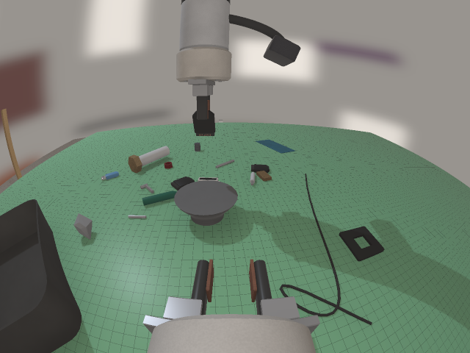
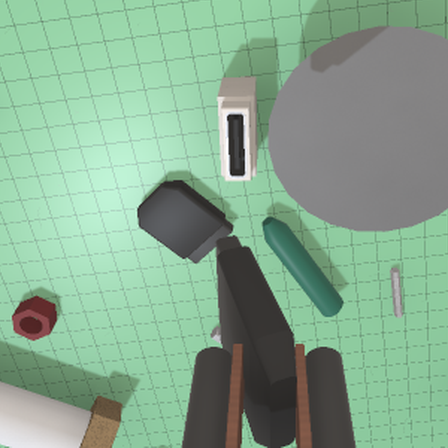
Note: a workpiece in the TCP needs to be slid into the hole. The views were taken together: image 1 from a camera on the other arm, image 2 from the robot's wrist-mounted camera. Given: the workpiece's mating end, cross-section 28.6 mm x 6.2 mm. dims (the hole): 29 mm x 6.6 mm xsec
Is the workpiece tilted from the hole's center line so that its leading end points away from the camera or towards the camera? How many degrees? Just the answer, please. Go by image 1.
Away, 20°

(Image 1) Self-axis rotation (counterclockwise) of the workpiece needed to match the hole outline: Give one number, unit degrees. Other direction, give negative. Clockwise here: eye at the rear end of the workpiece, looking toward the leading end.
1

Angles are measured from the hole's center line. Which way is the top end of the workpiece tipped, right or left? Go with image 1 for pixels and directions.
It's tipped left.

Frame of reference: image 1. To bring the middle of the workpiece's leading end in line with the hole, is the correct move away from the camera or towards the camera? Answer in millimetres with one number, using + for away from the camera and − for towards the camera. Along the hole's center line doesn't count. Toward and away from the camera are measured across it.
2.0

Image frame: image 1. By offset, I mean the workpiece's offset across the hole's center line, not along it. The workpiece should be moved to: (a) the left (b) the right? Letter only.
b

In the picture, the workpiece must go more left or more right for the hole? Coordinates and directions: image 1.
More right
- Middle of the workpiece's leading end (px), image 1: (205, 135)
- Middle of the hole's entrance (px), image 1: (208, 178)
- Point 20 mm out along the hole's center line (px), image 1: (207, 168)
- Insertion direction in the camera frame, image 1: [-0.02, 0.90, 0.44]
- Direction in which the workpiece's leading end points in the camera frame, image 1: [0.01, 0.69, 0.72]
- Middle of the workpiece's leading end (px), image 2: (228, 279)
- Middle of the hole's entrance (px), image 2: (236, 145)
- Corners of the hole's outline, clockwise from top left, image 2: (227, 113), (243, 113), (245, 176), (229, 176)
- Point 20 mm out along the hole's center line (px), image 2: (233, 170)
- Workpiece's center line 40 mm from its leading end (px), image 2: (280, 406)
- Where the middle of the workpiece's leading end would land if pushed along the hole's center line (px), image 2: (242, 148)
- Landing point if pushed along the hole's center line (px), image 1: (207, 179)
